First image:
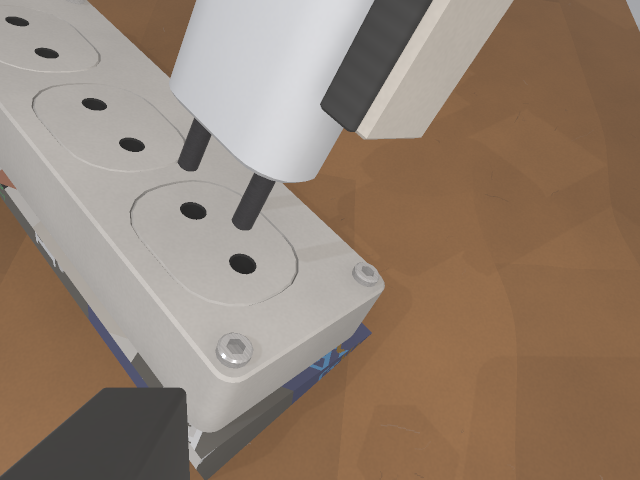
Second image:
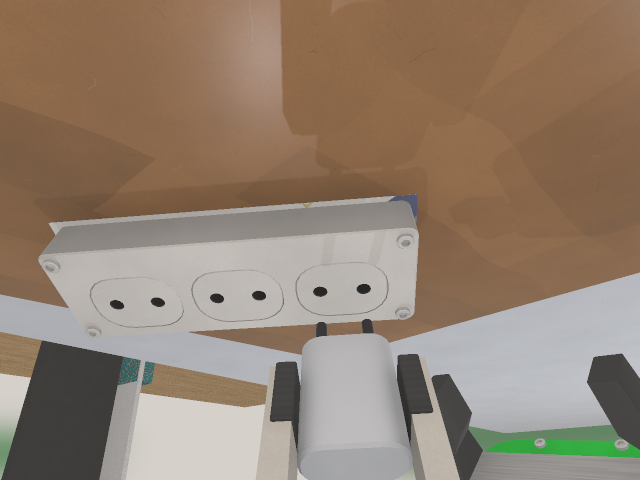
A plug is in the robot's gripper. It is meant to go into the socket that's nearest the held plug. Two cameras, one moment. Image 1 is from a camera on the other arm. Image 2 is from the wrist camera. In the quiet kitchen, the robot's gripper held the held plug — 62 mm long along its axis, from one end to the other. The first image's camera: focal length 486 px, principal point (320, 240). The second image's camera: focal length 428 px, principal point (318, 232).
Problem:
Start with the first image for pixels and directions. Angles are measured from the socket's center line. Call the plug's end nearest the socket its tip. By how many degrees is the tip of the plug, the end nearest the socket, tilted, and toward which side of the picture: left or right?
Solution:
6° to the left
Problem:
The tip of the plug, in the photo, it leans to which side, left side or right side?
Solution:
left
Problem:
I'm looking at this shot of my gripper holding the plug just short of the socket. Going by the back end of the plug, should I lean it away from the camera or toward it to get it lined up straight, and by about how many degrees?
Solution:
Toward the camera, 5°
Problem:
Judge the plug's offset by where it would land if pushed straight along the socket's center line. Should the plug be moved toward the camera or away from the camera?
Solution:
away from the camera
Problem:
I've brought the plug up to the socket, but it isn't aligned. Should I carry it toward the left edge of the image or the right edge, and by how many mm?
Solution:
The right edge, 3.5 mm
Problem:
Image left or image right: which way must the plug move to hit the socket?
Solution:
Image right
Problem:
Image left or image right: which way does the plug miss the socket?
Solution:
Image left
